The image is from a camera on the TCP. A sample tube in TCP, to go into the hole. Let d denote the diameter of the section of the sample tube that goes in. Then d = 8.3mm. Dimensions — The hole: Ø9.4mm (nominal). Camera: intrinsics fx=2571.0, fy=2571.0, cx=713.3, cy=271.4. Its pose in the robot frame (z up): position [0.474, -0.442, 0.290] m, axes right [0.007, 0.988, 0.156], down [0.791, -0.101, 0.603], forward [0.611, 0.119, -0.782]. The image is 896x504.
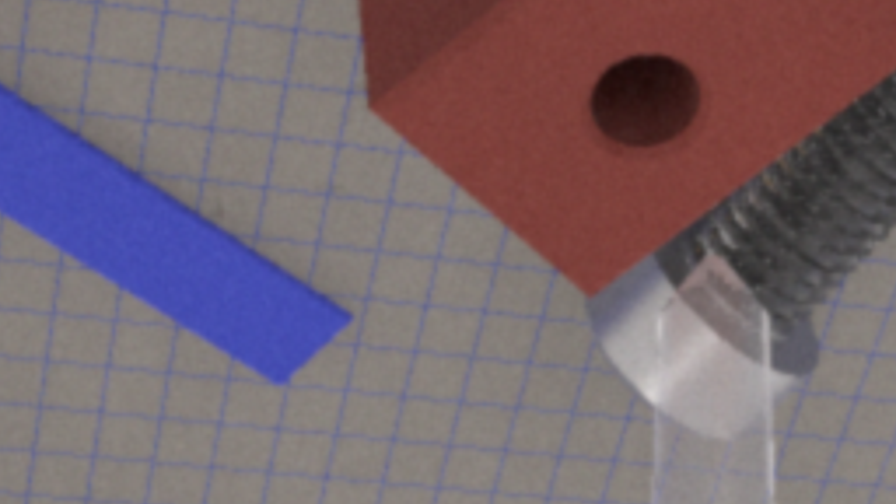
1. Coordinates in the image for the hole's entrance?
(646, 106)
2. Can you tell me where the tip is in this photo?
(713, 266)
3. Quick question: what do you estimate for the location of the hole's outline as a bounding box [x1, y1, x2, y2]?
[591, 59, 702, 152]
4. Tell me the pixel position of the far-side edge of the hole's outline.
(658, 150)
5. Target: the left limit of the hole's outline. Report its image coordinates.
(592, 120)
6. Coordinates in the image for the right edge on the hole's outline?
(701, 92)
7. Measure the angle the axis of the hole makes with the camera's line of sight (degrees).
35°
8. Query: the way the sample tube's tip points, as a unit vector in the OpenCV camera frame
[0.00, -0.60, 0.80]
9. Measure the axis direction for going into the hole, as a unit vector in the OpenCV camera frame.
[-0.16, -0.60, 0.78]
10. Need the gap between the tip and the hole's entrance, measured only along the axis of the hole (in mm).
23 mm
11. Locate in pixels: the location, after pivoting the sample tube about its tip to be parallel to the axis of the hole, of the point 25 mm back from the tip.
(769, 483)
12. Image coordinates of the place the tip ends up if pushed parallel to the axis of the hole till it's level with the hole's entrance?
(671, 103)
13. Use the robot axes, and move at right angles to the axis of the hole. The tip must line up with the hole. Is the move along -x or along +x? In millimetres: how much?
0 mm
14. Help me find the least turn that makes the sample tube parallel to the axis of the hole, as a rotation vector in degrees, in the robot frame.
[-9, 1, 0]
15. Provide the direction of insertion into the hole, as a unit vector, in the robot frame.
[0.00, 0.00, -1.00]
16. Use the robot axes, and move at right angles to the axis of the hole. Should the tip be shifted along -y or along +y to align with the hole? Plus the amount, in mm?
-y, 2 mm
